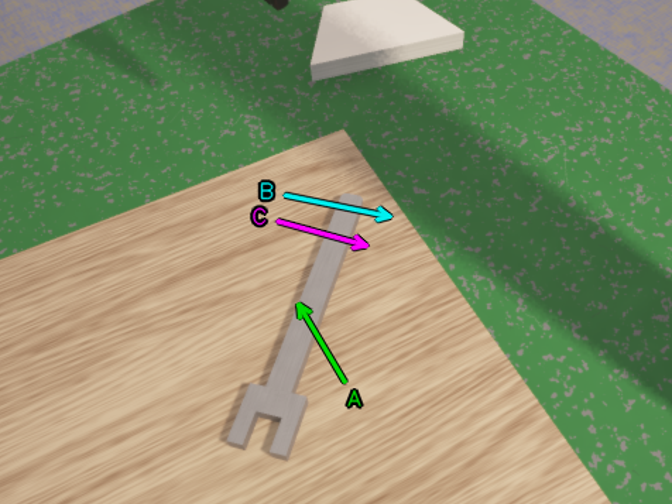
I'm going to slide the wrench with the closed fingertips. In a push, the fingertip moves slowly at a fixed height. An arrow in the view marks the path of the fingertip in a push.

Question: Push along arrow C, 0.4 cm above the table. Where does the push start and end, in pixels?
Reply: From (278, 221) to (365, 245)

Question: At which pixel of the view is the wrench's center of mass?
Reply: (306, 321)

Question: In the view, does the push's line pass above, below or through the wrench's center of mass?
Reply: Above it

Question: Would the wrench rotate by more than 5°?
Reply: Yes.
